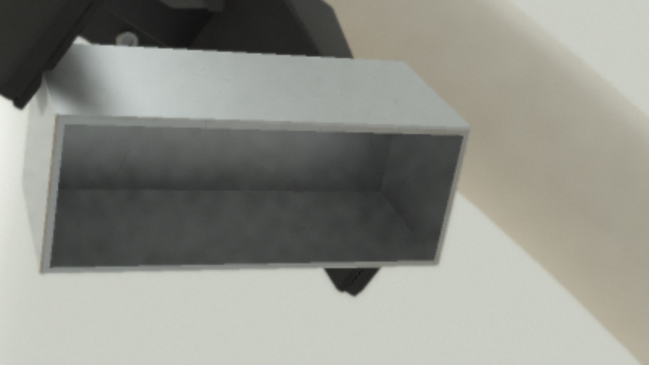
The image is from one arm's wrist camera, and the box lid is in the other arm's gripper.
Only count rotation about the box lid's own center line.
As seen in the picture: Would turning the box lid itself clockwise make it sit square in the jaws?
yes
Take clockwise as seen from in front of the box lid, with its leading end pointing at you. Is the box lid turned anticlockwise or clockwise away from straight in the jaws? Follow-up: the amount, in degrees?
anticlockwise, 30 degrees
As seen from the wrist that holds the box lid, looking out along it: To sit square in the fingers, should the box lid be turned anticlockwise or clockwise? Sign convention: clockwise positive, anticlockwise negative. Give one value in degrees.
-30
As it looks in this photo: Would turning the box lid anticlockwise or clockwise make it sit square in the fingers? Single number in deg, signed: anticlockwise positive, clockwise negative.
-30
